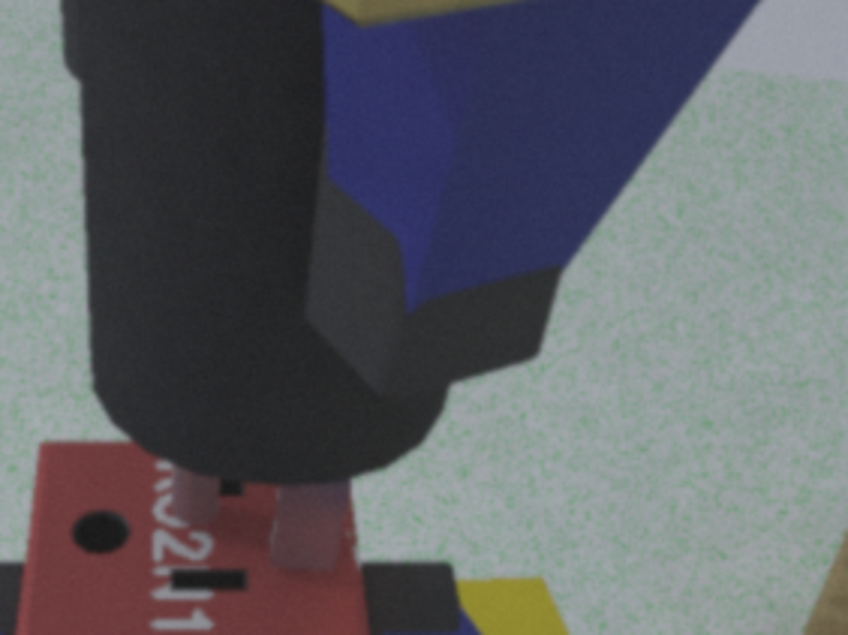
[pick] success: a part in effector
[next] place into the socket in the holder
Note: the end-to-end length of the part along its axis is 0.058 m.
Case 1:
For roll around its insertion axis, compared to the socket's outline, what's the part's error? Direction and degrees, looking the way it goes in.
Clockwise 3°

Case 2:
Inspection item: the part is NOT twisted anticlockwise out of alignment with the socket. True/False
True

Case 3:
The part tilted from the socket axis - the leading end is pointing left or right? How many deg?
Left, 2°

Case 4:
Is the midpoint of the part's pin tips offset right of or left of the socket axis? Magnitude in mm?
Right, 9.5 mm

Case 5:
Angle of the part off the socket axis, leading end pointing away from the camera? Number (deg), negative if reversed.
-1

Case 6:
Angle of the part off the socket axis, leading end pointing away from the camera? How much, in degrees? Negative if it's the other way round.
-1

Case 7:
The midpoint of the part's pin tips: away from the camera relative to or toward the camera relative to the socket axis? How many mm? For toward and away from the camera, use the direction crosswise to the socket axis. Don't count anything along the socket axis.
Away, 1.9 mm

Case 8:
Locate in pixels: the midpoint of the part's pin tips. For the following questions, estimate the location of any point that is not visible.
x=250, y=515

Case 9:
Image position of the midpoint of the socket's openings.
x=158, y=531

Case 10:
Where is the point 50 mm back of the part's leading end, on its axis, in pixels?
x=307, y=19

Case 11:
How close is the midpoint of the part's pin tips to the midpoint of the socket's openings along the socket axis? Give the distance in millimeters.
0.5 mm

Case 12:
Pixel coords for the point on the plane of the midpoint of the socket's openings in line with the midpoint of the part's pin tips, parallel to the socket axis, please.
x=250, y=519
